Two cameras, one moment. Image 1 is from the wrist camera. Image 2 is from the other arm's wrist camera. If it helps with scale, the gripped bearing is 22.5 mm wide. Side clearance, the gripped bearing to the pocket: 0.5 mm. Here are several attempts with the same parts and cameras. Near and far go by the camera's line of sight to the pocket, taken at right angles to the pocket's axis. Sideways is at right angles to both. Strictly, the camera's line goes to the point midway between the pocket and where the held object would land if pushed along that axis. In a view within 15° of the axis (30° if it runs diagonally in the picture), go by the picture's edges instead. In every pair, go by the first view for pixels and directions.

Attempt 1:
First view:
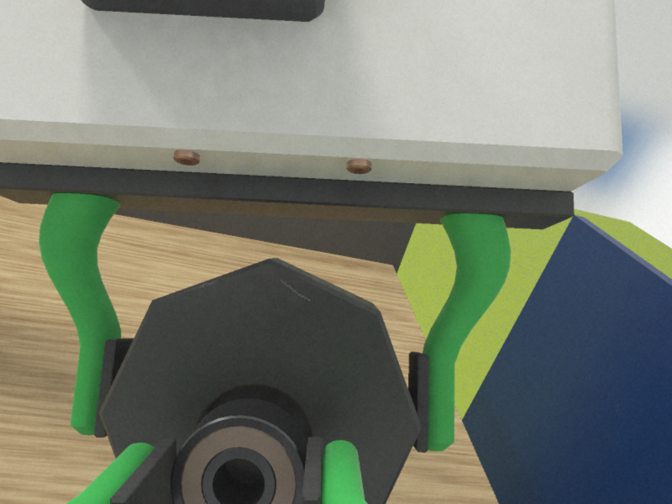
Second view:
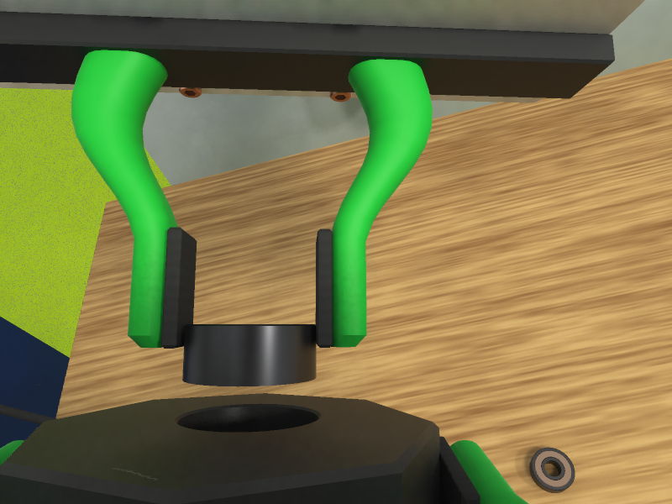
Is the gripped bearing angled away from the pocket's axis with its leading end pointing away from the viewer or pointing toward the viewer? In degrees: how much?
0 deg
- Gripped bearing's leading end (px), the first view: (248, 459)
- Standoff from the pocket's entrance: 6.3 mm

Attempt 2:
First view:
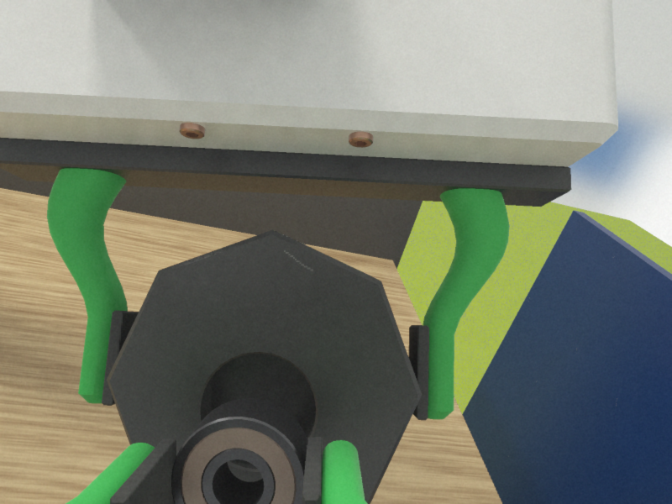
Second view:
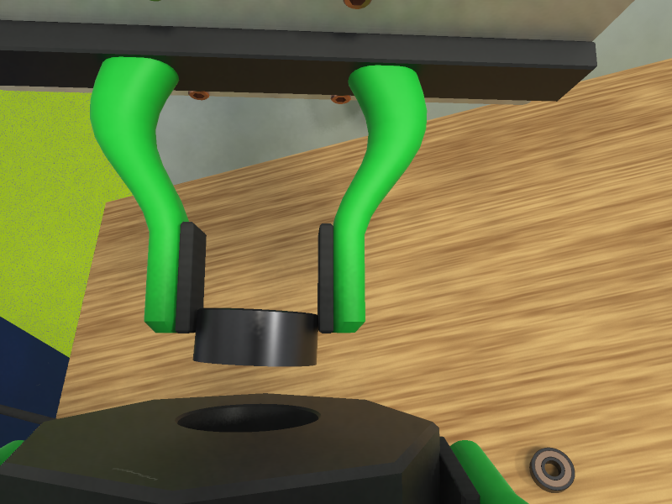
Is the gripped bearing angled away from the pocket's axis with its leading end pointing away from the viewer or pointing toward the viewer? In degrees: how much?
Toward, 2 deg
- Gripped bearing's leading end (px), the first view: (249, 458)
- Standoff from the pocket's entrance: 8.5 mm

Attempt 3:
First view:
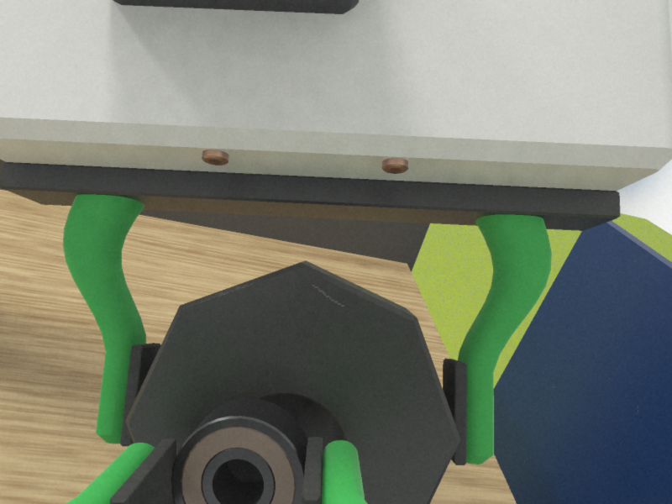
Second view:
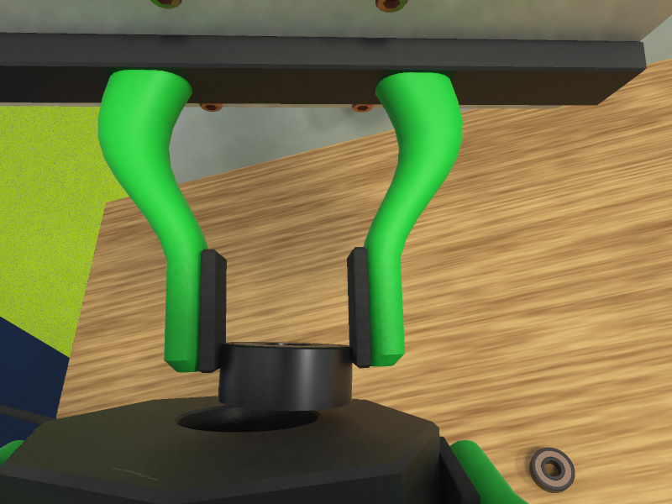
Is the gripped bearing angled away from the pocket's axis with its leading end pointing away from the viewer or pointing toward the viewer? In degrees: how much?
Toward, 1 deg
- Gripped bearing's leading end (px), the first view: (250, 459)
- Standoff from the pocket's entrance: 2.8 mm

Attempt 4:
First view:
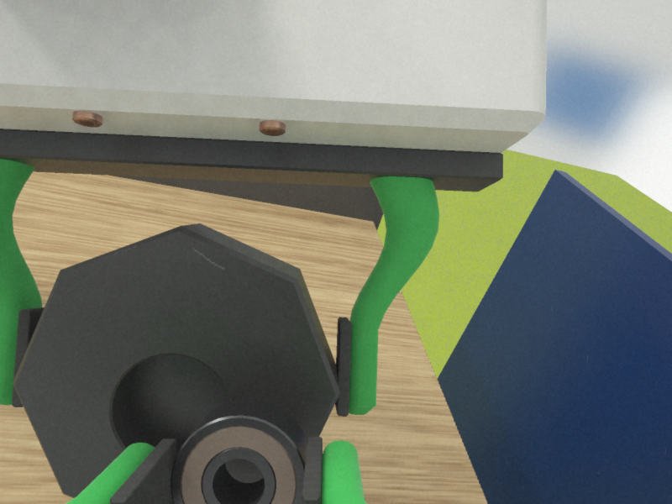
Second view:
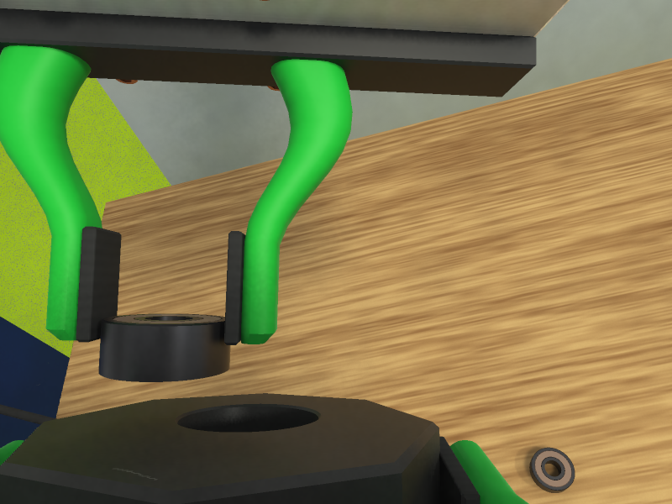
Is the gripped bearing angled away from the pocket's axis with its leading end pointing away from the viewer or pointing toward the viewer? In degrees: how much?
Away, 4 deg
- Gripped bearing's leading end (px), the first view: (248, 459)
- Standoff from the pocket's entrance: 7.4 mm

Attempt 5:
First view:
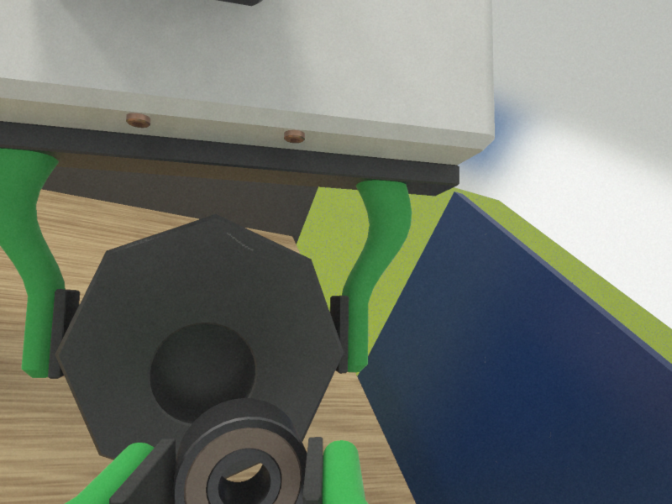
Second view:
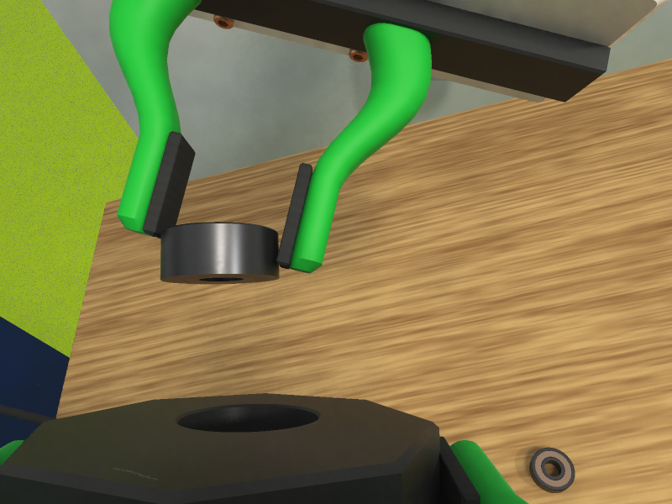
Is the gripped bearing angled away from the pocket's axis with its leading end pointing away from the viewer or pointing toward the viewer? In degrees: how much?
Away, 1 deg
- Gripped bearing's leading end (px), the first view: (240, 458)
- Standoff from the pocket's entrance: 24.0 mm

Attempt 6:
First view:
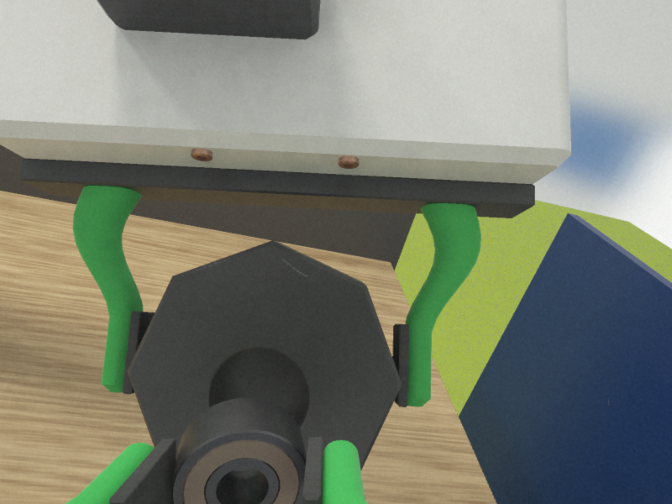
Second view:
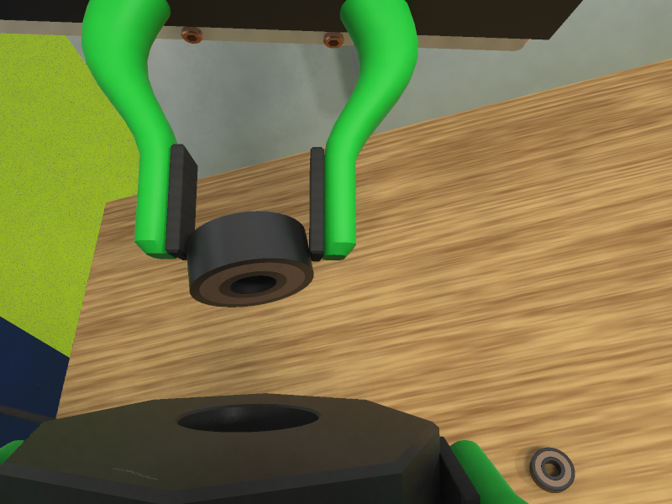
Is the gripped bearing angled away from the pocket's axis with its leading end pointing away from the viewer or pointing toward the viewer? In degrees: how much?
Toward, 10 deg
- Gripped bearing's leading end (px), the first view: (242, 451)
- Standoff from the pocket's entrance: 22.4 mm
